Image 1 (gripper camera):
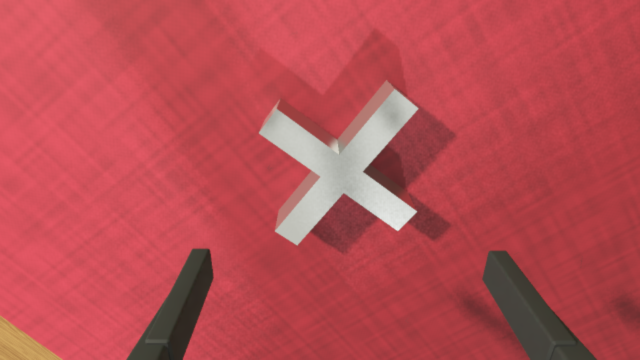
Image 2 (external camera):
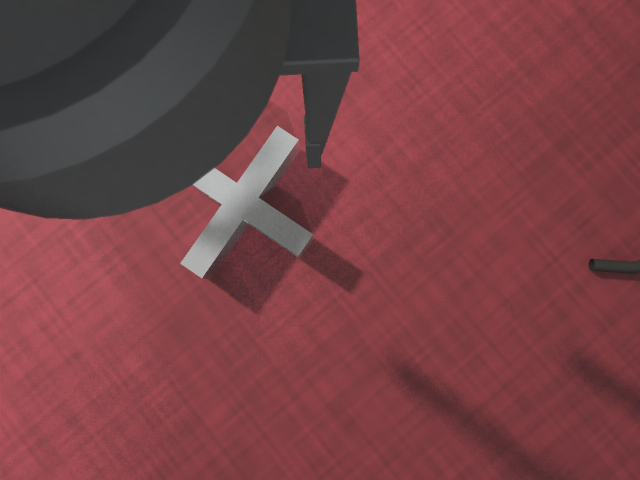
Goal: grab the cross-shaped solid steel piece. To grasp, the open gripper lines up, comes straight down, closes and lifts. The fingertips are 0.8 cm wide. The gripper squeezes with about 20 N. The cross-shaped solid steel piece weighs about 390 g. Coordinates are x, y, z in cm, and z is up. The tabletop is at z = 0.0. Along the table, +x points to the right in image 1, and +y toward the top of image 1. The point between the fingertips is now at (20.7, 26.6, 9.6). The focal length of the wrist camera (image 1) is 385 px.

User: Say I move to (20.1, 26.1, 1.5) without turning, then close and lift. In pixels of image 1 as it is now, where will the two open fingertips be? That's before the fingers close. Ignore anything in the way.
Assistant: (242, 169) and (405, 171)

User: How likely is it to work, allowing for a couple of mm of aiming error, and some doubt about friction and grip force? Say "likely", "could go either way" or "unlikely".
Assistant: likely

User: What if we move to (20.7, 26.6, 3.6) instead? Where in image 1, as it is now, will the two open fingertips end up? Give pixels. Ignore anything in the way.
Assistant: (246, 178) and (430, 180)

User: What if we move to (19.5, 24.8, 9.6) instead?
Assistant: (180, 309) and (436, 310)

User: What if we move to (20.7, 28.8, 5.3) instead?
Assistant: (234, 143) and (449, 145)

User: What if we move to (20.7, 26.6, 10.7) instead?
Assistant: (202, 287) and (500, 289)

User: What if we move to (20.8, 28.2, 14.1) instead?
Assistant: (141, 346) and (607, 347)

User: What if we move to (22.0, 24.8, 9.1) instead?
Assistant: (263, 297) and (508, 298)
